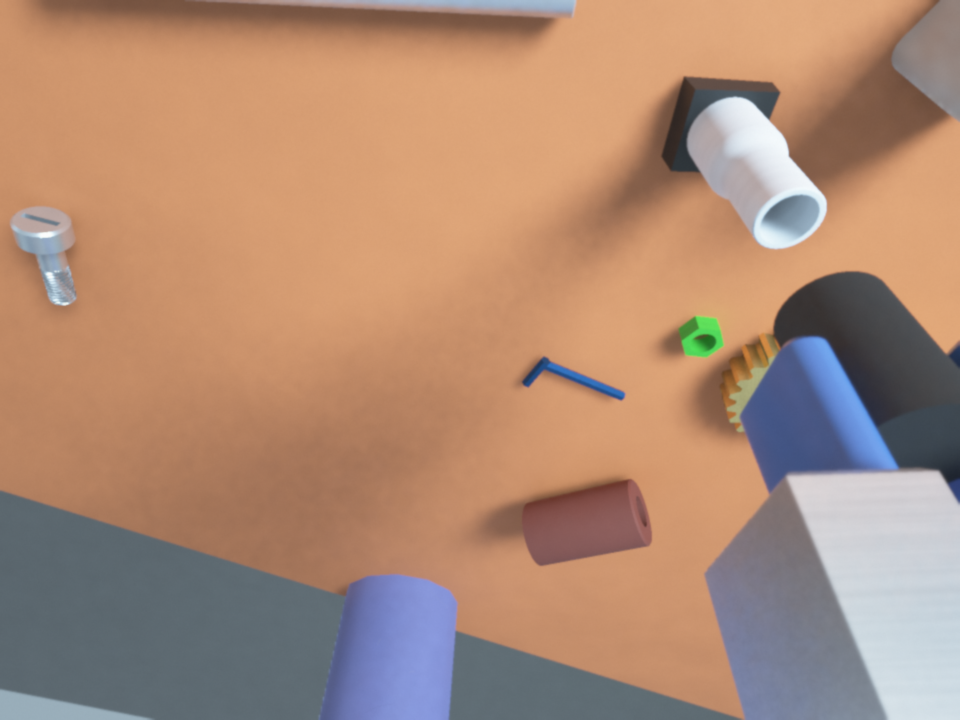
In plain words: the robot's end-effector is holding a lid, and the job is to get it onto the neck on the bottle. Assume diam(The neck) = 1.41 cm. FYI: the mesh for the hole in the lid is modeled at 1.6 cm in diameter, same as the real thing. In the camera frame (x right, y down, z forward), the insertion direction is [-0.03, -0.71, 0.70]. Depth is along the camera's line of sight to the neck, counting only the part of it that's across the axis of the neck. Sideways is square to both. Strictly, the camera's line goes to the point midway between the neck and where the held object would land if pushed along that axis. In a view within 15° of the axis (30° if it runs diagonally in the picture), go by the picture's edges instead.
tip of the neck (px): (789, 220)
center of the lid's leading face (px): (829, 315)
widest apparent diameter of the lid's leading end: 124 px
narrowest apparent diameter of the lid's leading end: 77 px
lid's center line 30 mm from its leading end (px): (917, 443)
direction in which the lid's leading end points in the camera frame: [0.04, -0.66, 0.75]
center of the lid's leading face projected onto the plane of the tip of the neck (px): (779, 243)
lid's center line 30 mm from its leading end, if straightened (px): (926, 452)
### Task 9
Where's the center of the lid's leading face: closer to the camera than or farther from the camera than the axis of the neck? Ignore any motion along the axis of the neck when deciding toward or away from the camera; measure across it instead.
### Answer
farther
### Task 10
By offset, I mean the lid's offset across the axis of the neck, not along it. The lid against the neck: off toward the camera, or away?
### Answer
away
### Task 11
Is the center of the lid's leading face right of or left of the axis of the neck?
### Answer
left
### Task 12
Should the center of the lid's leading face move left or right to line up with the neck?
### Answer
right
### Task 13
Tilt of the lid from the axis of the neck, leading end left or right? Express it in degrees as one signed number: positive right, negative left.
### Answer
0
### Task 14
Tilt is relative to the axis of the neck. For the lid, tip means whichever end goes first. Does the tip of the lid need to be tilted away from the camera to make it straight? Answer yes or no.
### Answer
no
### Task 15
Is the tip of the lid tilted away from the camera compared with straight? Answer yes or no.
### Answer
yes
